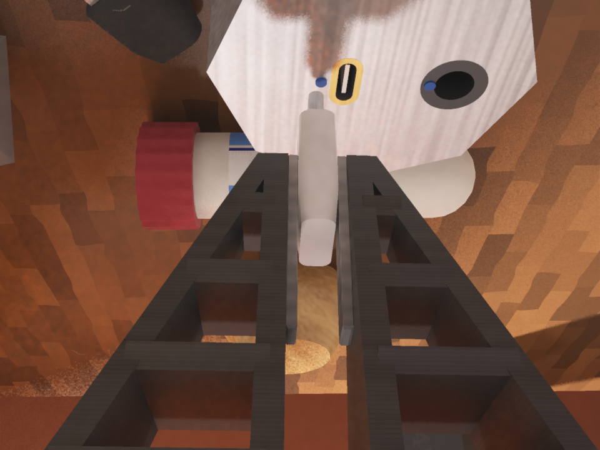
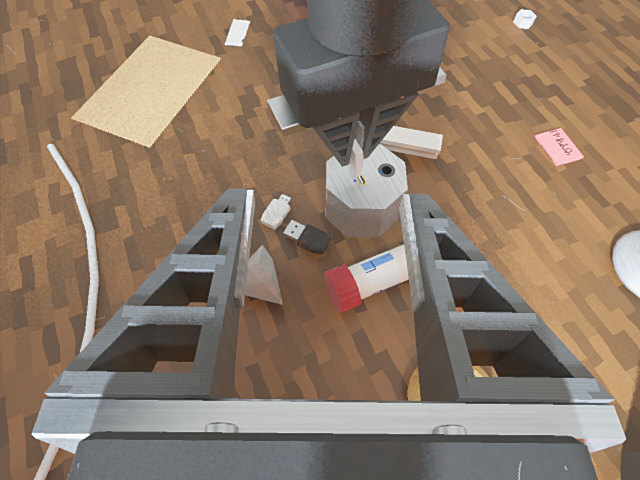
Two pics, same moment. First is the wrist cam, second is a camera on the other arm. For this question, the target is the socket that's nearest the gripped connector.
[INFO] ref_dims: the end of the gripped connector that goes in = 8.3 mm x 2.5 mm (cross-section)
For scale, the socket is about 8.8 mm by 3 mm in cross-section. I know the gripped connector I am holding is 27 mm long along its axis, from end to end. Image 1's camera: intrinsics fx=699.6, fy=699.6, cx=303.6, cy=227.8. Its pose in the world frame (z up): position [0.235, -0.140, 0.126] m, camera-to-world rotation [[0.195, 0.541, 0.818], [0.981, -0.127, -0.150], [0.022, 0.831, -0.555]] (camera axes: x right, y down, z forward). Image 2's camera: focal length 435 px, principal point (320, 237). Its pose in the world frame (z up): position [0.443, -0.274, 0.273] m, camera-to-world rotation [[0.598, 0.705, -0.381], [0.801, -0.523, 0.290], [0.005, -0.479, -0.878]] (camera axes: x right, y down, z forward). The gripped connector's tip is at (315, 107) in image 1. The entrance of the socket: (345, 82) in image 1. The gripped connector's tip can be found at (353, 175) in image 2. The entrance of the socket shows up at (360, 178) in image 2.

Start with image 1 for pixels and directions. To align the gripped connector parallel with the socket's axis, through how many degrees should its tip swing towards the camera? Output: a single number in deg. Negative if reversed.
2
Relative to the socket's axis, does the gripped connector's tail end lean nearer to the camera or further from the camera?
nearer
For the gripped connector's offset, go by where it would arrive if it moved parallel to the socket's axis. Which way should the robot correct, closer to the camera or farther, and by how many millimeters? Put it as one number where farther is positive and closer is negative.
+1 mm
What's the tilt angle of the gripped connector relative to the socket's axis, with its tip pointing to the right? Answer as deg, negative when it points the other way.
1
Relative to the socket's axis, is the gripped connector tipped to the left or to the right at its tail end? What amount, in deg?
1° left
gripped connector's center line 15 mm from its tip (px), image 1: (315, 177)
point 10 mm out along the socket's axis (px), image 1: (349, 125)
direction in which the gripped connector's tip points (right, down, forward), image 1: [0.00, -0.82, 0.58]
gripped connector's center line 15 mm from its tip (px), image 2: (354, 160)
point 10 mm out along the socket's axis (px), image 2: (362, 169)
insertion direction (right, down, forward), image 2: [-0.01, 0.48, 0.88]
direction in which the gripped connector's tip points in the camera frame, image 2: [0.03, 0.49, 0.87]
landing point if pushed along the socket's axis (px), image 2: (352, 181)
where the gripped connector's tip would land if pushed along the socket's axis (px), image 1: (313, 80)
